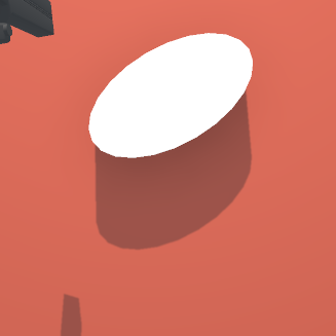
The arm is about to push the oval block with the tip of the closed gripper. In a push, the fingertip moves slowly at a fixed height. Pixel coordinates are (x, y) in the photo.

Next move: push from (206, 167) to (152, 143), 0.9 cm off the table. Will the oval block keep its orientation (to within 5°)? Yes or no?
No
